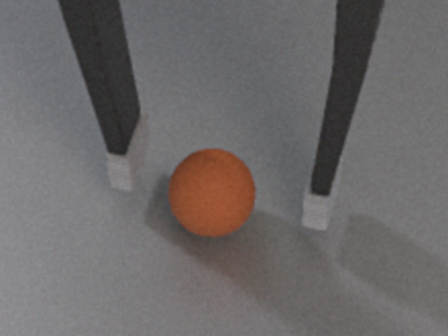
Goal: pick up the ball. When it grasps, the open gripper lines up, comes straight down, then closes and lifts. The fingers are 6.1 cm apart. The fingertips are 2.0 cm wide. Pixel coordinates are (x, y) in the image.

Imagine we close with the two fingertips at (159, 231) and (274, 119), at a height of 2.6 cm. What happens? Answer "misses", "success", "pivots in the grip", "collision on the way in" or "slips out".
slips out
